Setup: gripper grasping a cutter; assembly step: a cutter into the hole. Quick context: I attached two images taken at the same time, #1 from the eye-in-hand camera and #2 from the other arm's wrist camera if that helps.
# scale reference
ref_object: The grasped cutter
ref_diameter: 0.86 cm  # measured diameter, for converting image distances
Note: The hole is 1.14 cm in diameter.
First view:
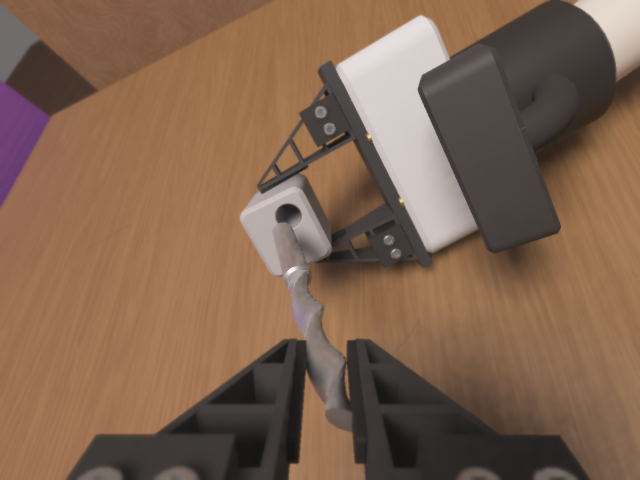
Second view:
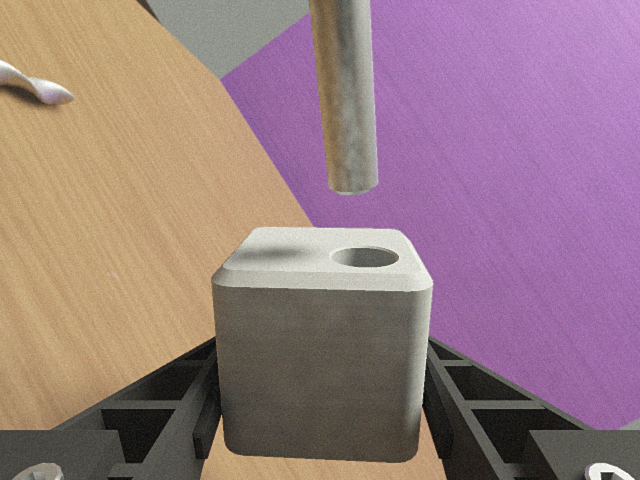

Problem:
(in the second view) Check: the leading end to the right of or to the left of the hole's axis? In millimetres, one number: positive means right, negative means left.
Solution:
-2.1
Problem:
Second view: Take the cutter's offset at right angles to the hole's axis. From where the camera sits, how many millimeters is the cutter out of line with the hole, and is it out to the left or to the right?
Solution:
2.1 mm, to the left
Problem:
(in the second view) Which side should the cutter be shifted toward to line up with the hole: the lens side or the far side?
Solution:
the lens side
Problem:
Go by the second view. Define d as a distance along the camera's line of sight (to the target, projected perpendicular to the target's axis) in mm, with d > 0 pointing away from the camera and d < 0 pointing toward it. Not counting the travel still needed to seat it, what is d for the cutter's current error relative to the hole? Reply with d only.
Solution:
2.6
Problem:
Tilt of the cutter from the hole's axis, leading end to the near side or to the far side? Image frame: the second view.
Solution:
far side
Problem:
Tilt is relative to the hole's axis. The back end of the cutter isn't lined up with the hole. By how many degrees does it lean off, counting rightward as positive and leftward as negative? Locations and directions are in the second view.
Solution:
-5°
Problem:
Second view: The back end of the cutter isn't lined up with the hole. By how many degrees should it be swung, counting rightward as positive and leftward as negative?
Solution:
+5°
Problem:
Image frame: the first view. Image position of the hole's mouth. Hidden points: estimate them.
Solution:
x=288, y=216
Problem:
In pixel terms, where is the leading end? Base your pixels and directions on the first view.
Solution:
x=282, y=231
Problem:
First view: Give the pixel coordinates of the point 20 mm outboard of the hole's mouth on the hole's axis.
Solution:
x=284, y=231
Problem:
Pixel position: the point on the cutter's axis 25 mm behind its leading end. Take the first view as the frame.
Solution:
x=290, y=255
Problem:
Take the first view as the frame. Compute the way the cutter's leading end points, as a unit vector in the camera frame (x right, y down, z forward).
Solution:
[-0.20, -0.34, 0.92]
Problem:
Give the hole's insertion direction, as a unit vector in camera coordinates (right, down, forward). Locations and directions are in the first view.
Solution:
[0.01, -0.34, 0.94]
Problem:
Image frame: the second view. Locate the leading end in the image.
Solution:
x=353, y=188
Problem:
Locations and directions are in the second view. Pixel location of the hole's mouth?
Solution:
x=363, y=255
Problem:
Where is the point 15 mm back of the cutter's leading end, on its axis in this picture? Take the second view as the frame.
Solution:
x=346, y=97
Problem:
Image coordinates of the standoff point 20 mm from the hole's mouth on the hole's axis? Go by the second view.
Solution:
x=367, y=137
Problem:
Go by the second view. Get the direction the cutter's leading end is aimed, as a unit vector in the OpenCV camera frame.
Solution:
[0.11, 0.89, 0.44]
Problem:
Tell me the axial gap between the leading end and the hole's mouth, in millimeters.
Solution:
11.4
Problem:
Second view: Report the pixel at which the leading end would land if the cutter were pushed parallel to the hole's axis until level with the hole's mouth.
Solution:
x=351, y=250
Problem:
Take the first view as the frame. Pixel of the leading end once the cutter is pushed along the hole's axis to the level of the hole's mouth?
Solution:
x=285, y=223
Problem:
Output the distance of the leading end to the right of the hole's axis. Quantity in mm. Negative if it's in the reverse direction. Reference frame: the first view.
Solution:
-0.5
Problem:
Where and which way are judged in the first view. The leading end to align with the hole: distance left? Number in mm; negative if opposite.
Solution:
-0.5
